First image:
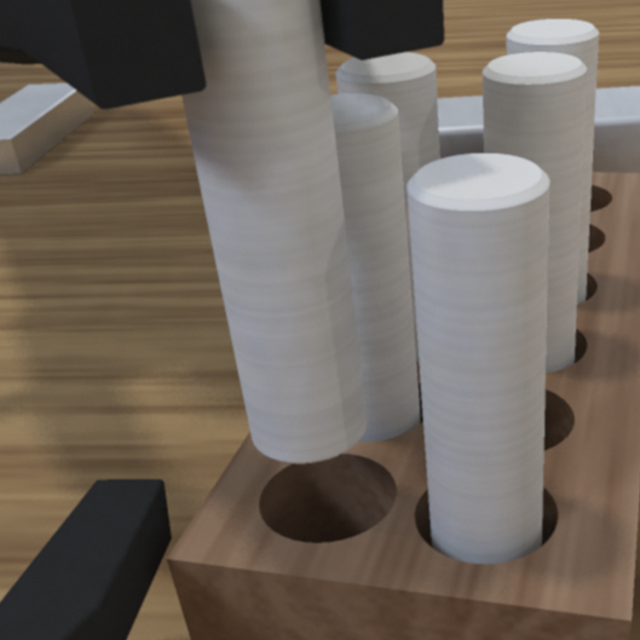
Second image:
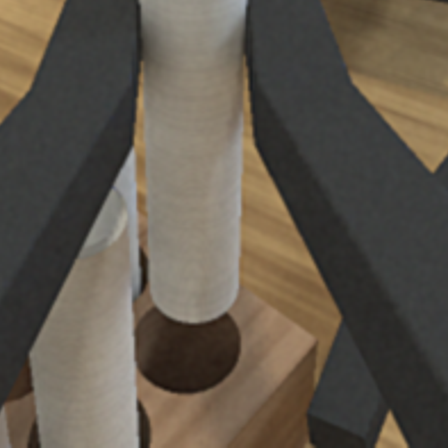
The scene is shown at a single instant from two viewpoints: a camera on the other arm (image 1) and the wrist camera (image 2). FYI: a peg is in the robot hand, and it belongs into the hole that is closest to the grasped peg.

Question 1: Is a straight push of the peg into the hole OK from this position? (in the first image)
Yes. It's lined up and straight, so guide it straight in.
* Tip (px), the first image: (310, 432)
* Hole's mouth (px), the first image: (328, 495)
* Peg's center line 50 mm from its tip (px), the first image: (244, 15)
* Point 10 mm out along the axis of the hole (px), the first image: (319, 436)
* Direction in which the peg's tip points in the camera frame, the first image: [0.05, 0.82, 0.57]
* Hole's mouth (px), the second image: (186, 342)
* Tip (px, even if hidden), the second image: (194, 287)
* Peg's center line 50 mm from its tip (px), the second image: (193, 34)
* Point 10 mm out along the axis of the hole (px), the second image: (185, 300)
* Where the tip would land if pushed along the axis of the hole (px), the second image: (194, 337)
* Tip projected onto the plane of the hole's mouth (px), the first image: (321, 502)
